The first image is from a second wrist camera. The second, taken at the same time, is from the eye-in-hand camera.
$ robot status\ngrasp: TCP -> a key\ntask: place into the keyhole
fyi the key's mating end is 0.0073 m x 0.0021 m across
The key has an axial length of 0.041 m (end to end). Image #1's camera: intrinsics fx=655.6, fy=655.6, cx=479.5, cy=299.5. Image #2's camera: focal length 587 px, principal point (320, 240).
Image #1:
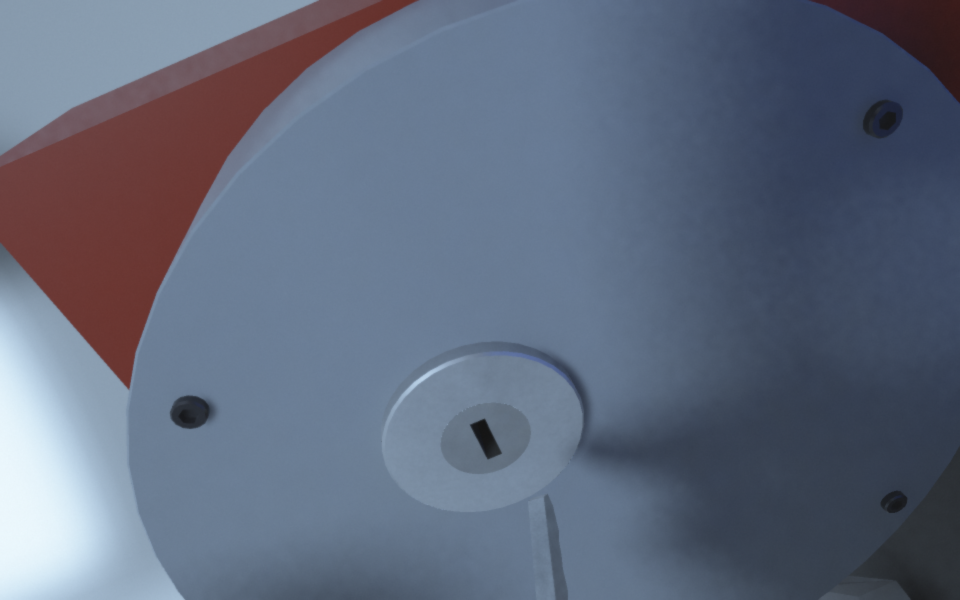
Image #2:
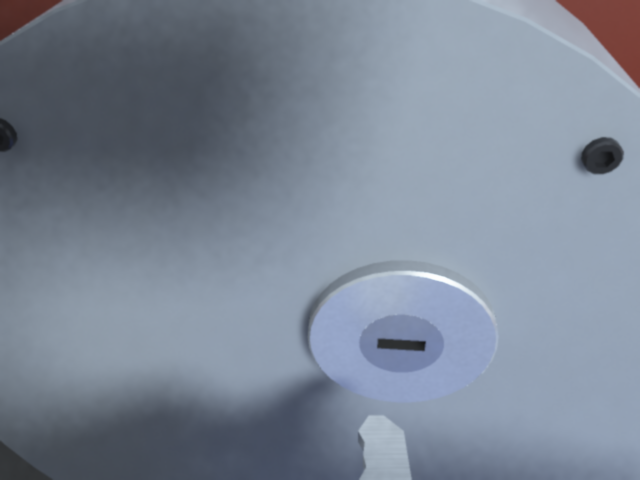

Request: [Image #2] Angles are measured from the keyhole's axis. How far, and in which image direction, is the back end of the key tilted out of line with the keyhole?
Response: 6° to the right
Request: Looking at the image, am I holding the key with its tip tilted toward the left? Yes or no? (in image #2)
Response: Yes
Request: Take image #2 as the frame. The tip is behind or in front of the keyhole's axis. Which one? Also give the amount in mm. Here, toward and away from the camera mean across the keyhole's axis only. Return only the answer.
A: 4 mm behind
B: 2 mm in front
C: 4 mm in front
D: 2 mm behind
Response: A
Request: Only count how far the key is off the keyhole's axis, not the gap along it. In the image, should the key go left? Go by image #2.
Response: No
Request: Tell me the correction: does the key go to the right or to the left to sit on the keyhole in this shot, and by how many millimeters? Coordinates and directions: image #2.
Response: To the right, 4 millimeters
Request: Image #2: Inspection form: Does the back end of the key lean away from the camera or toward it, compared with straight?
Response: The back end leans 9° toward the camera.
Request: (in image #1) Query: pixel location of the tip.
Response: (542, 501)
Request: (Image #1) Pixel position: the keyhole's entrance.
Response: (486, 439)
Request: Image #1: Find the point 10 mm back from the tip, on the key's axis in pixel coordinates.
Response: (549, 563)
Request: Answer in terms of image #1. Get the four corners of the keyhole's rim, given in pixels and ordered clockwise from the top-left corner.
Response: (469, 424), (484, 418), (502, 453), (487, 459)
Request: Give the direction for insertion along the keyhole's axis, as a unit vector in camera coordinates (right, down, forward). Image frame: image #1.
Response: [-0.18, -0.48, 0.86]
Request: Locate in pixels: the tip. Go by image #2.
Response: (375, 420)
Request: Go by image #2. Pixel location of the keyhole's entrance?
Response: (401, 344)
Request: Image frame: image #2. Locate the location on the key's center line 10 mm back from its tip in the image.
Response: (382, 476)
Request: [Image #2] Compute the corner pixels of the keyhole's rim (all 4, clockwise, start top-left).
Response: (377, 338), (426, 340), (424, 351), (376, 348)
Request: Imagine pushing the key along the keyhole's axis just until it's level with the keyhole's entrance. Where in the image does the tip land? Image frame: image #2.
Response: (376, 362)
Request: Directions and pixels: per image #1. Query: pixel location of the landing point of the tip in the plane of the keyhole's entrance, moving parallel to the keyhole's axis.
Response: (522, 444)
